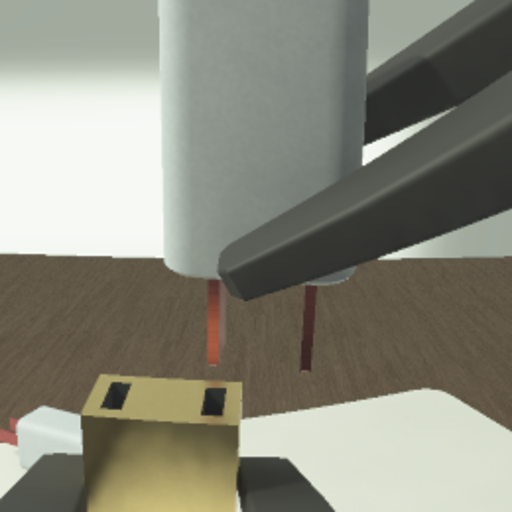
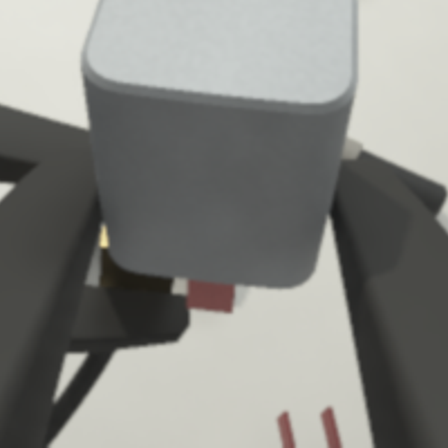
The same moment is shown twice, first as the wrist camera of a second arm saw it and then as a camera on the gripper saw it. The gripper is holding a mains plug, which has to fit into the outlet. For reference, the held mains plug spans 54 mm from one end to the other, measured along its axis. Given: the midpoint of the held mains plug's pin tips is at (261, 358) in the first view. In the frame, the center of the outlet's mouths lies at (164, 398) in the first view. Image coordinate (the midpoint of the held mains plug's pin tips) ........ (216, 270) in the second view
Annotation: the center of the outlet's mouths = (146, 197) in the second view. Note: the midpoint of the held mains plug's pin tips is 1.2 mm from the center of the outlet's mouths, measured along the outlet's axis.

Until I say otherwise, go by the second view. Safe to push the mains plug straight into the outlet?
No. Tilt the mains plug's rear end 6° right, pivoting on its tip. Twist it 5° counterclockwise, as seen from its rear end. Shift the mains plug 12.3 mm left and 10.9 mm away from the camera. Then guide it straight in.
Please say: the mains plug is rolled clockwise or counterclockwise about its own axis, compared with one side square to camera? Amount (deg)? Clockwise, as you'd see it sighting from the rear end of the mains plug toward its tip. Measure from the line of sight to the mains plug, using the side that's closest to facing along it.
Clockwise, 5°
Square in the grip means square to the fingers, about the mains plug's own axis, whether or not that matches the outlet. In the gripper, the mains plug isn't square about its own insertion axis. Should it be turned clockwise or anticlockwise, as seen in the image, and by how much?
anticlockwise, 5°
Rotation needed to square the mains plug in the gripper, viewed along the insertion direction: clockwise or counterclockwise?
Counterclockwise
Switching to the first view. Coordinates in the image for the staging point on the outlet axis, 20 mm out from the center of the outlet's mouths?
(164, 252)
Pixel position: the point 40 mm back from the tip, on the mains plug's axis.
(268, 75)
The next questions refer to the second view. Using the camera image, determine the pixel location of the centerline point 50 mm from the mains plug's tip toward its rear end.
(226, 39)
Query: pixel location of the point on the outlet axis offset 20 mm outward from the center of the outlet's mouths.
(156, 121)
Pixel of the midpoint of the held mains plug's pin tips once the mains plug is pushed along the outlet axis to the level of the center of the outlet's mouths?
(215, 273)
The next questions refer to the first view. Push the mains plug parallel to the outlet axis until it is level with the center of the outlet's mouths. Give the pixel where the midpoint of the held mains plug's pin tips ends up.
(260, 366)
